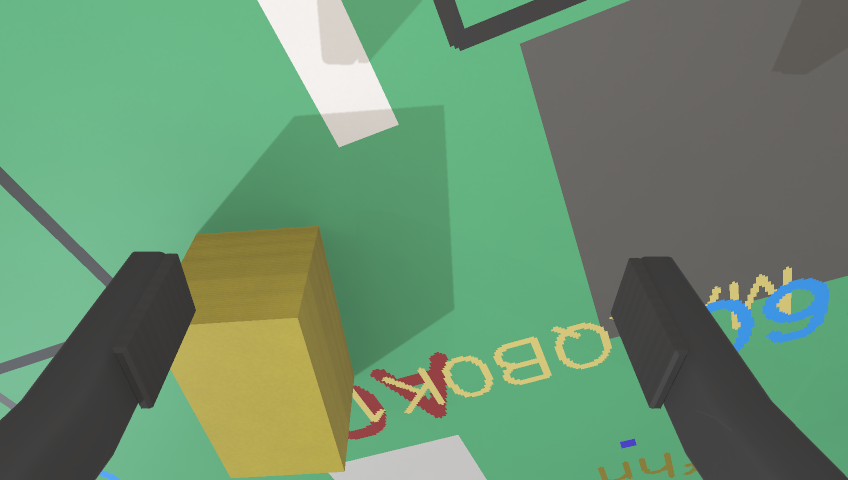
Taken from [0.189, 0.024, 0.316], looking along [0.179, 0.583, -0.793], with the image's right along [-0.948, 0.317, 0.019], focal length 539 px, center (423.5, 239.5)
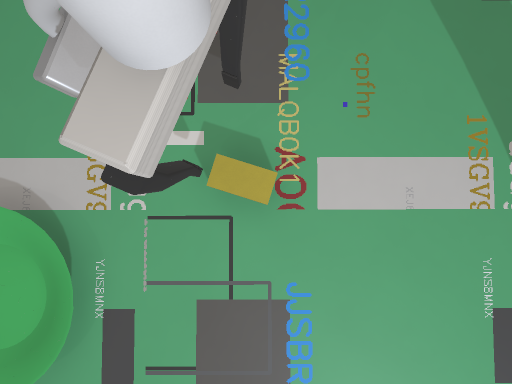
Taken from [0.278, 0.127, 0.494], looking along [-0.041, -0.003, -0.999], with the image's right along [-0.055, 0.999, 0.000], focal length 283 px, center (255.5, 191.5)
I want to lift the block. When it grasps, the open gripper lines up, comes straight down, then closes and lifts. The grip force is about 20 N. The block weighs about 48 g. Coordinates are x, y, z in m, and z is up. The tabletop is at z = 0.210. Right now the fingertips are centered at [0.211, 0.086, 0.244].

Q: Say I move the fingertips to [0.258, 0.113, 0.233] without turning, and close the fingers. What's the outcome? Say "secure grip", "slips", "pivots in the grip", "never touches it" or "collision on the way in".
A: secure grip

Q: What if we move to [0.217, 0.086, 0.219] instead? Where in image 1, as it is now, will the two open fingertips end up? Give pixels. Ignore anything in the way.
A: [202, 213] and [558, 217]
